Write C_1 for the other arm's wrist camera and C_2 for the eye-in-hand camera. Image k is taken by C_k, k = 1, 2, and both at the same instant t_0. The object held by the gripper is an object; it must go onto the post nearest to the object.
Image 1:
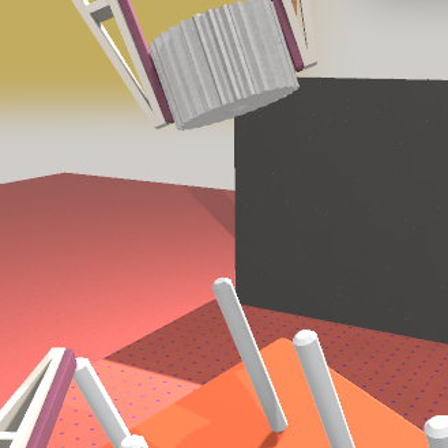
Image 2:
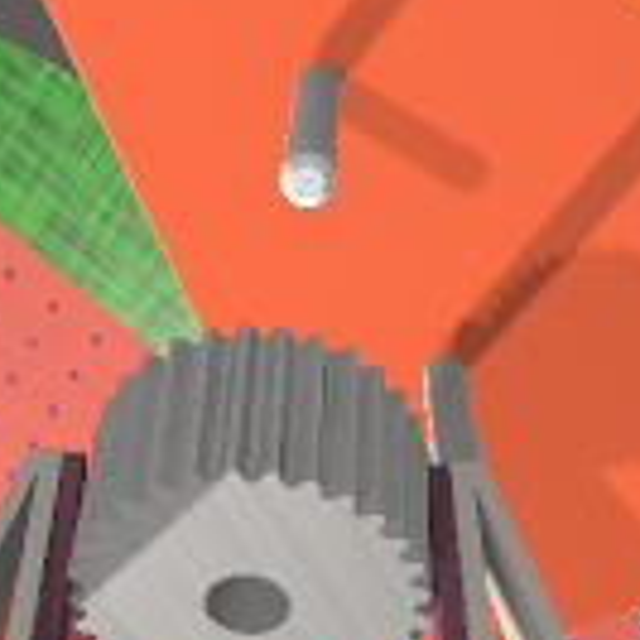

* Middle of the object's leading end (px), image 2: [260, 454]
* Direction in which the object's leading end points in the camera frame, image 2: [0.08, -0.64, 0.77]

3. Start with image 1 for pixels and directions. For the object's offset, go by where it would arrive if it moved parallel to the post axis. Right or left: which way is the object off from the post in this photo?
It's off to the right.

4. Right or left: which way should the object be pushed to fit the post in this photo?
It should be pushed to the left.
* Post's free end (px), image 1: [303, 334]

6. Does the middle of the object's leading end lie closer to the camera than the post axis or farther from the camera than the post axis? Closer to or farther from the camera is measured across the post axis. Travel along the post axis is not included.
Farther

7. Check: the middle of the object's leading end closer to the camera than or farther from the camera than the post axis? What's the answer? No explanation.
Farther
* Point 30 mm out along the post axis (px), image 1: [266, 230]
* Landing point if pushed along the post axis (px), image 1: [306, 310]
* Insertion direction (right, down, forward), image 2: [0.08, -0.35, 0.93]

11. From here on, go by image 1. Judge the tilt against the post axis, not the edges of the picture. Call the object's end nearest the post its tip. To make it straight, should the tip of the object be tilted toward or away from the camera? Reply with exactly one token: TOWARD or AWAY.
AWAY

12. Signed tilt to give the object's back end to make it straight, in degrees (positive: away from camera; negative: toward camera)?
-19.2°
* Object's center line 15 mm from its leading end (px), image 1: [216, 41]
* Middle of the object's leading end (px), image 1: [238, 108]
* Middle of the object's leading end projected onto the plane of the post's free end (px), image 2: [283, 273]
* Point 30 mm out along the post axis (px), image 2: [300, 253]
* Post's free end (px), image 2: [307, 182]
